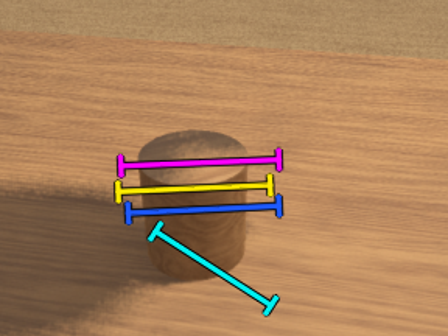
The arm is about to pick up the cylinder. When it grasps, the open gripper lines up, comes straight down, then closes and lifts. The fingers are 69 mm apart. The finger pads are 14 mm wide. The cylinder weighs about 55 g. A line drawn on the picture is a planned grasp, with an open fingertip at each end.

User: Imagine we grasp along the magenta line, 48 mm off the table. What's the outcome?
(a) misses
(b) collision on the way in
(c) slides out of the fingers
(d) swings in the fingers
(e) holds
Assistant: e
